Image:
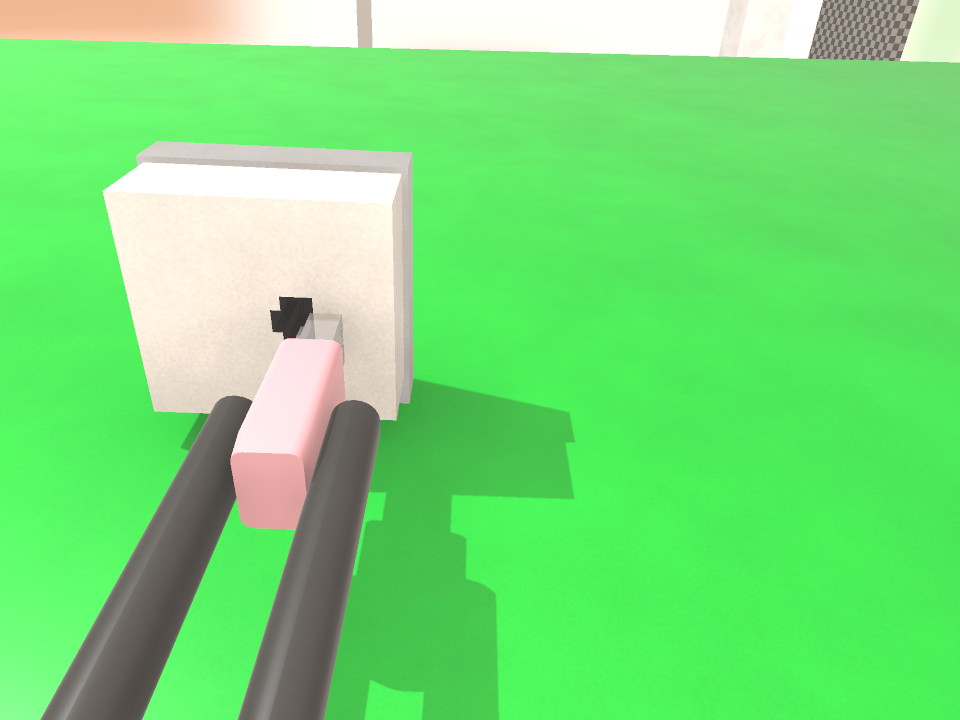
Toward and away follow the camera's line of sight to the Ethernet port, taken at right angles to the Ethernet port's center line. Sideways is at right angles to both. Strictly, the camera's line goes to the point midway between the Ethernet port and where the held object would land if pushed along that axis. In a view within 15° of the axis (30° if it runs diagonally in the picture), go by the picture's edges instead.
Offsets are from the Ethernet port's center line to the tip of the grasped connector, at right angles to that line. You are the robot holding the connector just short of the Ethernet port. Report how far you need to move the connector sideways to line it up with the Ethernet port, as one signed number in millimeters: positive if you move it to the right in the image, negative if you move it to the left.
-7.0 mm

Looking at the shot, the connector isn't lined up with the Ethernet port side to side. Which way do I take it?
Left

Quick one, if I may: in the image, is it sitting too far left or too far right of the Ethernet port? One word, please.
right
